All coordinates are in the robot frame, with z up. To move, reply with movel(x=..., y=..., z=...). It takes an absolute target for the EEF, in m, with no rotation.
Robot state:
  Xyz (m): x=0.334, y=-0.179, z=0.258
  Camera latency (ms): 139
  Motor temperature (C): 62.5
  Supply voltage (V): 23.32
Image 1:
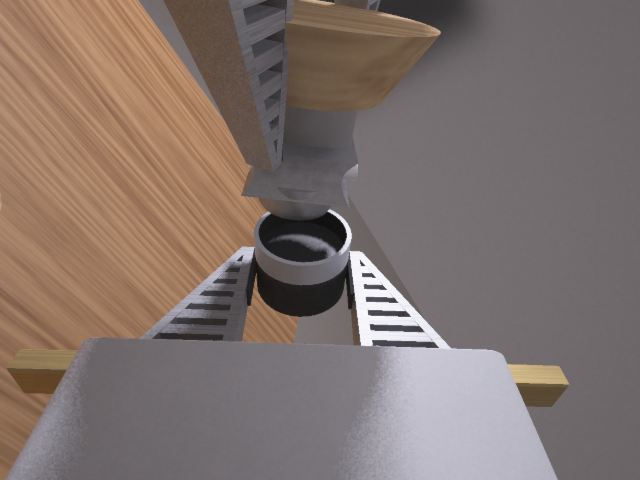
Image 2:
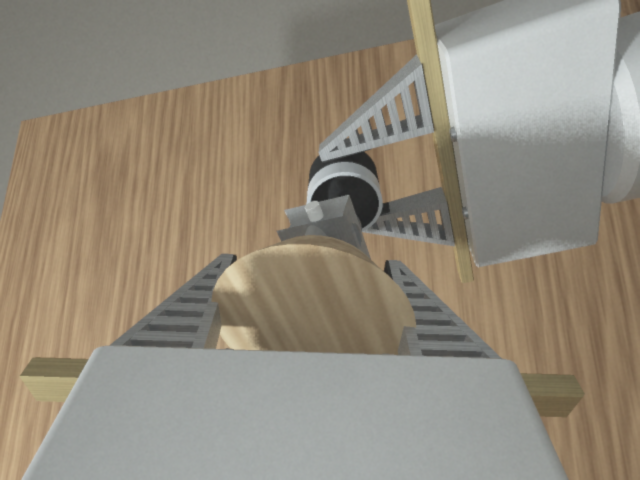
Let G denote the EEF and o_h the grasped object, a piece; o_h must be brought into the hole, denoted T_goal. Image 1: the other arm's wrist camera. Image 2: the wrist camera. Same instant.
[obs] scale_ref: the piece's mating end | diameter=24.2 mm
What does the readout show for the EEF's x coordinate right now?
0.334 m
